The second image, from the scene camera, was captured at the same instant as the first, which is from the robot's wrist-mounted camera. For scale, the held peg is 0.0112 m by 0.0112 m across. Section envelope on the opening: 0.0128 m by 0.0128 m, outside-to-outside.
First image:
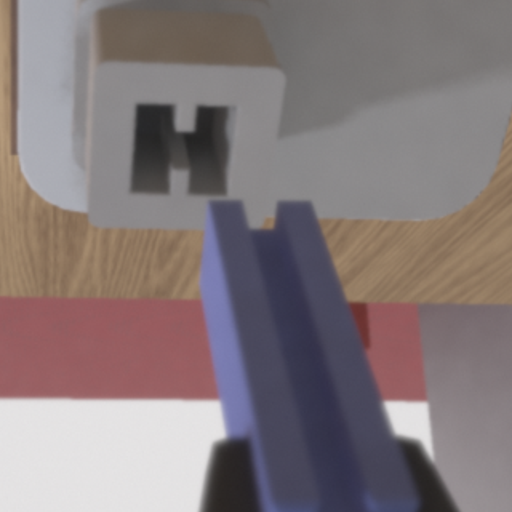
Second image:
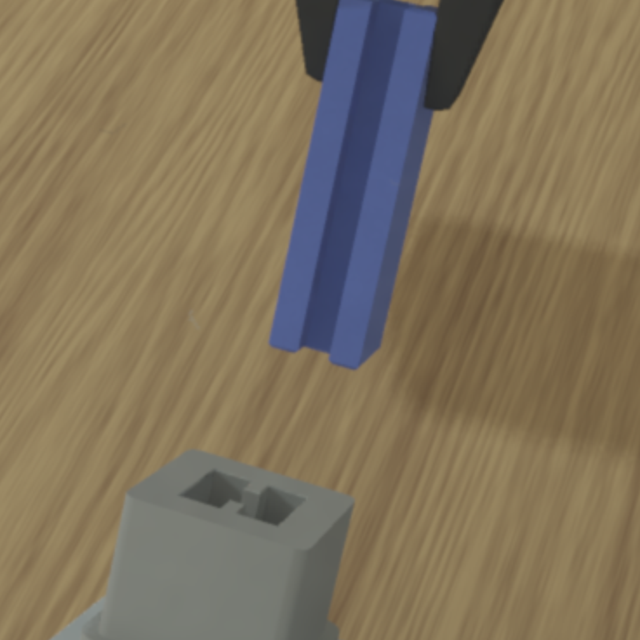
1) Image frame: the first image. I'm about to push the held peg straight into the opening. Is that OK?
No. Tilt the held peg's tail end 2° nearer to the camera, pivoting on its tip. Move the held peg 5.5 mm to the left and 1.7 mm nearer to the camera. Then push it straight in.
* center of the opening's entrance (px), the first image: (183, 150)
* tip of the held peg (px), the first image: (253, 240)
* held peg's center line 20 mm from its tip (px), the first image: (284, 360)
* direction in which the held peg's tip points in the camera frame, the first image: [-0.06, -0.56, 0.82]
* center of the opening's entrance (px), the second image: (245, 496)
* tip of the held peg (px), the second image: (324, 349)
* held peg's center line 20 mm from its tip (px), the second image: (359, 190)
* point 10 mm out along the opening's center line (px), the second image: (261, 421)
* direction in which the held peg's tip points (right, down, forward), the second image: [-0.21, 0.94, 0.26]
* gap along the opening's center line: 21.1 mm
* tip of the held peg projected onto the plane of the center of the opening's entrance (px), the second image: (288, 509)
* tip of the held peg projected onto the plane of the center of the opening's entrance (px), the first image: (228, 151)
